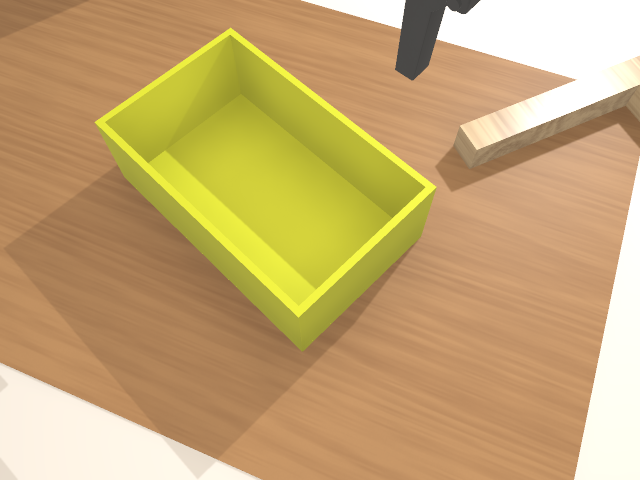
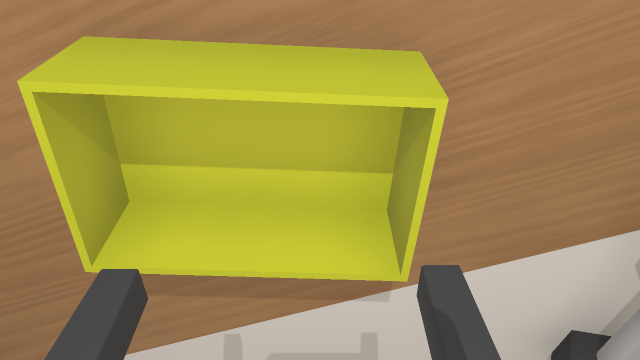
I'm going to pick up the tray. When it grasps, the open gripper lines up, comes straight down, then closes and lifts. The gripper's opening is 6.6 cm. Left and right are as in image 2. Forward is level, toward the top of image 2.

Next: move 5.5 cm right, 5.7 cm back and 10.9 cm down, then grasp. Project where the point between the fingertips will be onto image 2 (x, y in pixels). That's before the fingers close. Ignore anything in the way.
[406, 199]

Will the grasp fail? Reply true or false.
false

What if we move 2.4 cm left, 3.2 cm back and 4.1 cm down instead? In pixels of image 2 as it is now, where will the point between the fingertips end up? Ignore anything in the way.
[225, 257]
